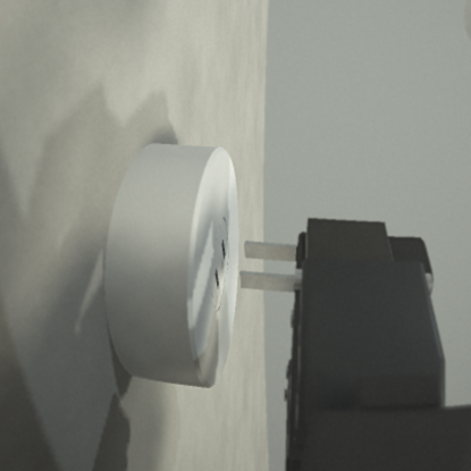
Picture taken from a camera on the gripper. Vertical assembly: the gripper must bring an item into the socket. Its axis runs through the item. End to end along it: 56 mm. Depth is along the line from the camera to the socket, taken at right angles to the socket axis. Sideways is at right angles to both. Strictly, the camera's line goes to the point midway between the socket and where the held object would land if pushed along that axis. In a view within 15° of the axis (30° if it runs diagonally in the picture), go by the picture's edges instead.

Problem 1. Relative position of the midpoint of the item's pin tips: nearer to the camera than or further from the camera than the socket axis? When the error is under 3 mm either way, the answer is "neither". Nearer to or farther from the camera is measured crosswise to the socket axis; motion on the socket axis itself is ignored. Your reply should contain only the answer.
neither

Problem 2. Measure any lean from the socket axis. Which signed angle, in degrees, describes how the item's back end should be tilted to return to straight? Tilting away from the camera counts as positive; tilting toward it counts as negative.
-3°

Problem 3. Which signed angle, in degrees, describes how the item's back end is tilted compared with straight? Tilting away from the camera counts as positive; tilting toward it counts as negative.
+3°

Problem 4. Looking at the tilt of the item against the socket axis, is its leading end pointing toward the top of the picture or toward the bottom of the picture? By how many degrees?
Up, 2°

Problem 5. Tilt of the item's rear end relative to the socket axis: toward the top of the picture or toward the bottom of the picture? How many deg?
Down, 2°

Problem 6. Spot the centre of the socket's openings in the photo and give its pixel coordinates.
x=220, y=263

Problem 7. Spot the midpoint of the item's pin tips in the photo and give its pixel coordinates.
x=242, y=263

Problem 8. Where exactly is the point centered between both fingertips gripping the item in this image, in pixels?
x=340, y=255

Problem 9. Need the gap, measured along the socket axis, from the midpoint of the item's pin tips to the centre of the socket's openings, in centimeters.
0.7 cm

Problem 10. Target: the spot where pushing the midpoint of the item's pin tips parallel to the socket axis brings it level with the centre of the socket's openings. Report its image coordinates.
x=219, y=262
